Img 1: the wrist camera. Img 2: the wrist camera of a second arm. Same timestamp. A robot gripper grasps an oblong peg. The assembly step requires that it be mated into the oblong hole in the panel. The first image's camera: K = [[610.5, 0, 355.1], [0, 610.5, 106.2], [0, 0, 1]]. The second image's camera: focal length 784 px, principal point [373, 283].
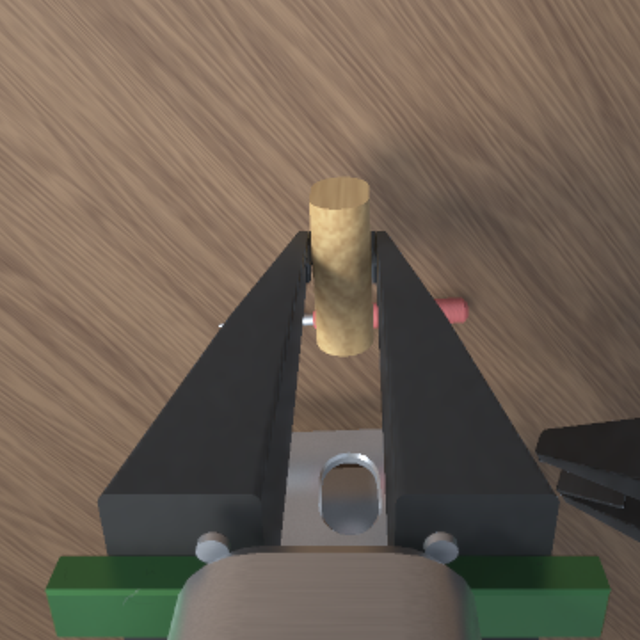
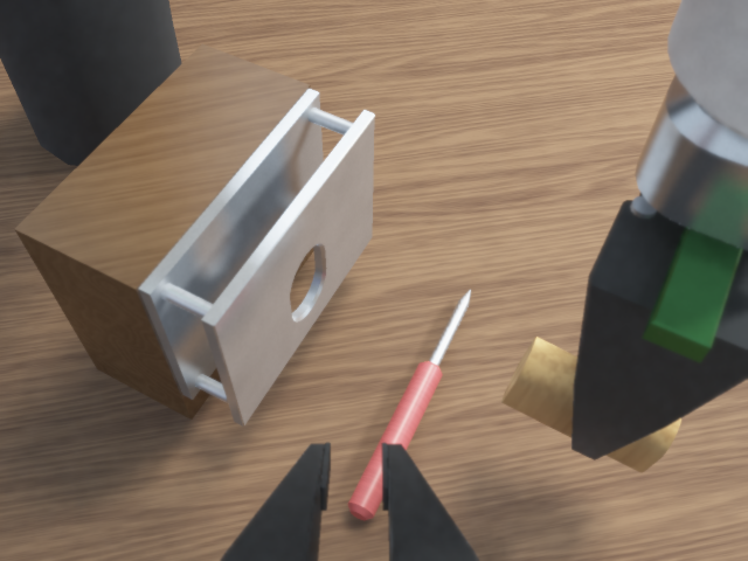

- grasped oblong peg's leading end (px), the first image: [345, 329]
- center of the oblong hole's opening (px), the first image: [349, 491]
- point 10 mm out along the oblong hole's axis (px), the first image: [349, 471]
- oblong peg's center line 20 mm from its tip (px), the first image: [343, 273]
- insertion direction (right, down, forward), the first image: [0.00, 0.94, 0.33]
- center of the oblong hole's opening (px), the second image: [308, 283]
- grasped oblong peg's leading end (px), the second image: [518, 370]
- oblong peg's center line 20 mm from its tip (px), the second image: [577, 399]
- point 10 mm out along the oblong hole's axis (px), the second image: [334, 295]
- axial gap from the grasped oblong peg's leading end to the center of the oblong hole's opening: 76.3 mm
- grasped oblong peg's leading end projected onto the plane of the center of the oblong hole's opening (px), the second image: [310, 275]
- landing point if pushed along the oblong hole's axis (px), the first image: [346, 500]
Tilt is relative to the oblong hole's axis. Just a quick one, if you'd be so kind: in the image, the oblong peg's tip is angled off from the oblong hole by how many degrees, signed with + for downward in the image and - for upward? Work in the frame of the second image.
-2°
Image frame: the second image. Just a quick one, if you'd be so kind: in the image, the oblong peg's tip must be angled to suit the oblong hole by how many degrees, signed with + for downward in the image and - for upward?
+2°
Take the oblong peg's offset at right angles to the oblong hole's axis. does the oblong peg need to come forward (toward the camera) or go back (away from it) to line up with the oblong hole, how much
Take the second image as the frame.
back, 2.4 mm
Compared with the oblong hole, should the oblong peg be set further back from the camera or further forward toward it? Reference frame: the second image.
Further back
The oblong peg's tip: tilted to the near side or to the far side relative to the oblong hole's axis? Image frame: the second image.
near side
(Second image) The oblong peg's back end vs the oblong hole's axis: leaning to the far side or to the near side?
far side
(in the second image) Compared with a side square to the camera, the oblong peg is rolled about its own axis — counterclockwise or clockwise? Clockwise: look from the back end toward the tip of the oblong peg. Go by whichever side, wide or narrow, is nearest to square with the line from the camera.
clockwise
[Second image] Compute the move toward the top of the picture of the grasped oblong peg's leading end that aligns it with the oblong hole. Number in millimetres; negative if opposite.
-2.8
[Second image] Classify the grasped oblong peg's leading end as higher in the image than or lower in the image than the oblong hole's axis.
higher
